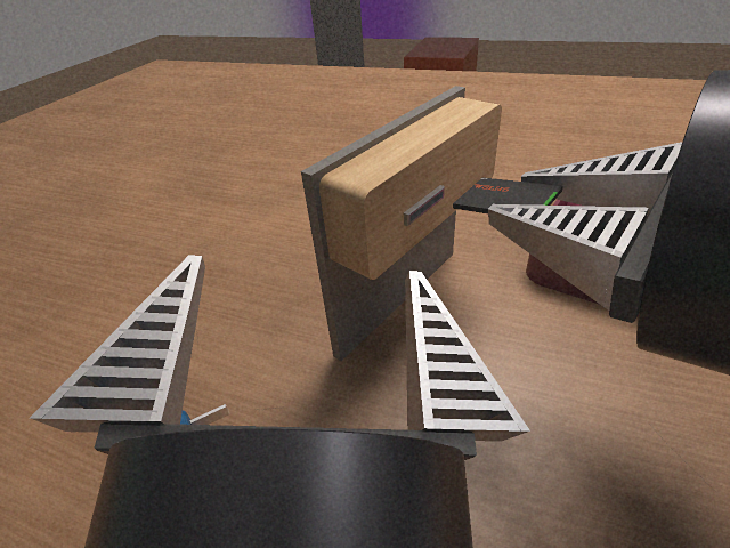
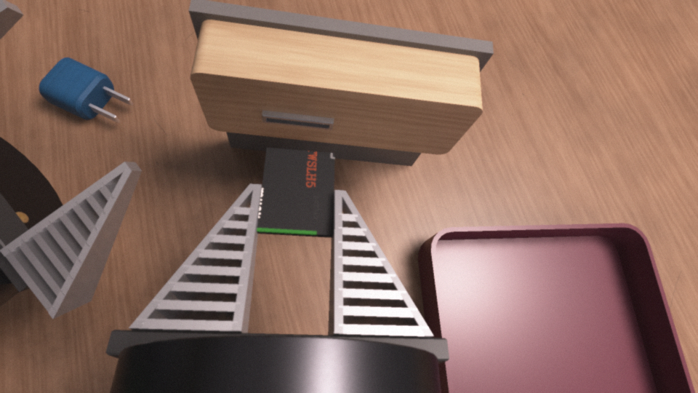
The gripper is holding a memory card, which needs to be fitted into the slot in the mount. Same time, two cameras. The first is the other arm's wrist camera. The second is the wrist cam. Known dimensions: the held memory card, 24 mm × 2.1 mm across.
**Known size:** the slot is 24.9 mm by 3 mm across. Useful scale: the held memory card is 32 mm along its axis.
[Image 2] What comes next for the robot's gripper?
Swing the memory card's tail end 9° to the far side, pivoting on its leading end. Move the memory card 2.2 mm left and 10.8 mm to the far side. Then guide it straight in.
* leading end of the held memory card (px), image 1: (467,192)
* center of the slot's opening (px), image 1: (427,205)
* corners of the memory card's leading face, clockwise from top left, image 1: (452,203), (482,177), (482,182), (452,208)
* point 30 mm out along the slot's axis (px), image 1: (491,228)
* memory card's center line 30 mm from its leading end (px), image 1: (544,202)
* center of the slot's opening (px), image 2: (297,123)
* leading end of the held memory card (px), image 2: (301,151)
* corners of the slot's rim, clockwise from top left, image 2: (265,117), (329,125), (328,128), (266,121)
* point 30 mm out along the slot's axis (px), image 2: (290,194)
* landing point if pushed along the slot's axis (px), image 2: (305,109)
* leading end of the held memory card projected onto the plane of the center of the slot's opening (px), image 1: (430,180)
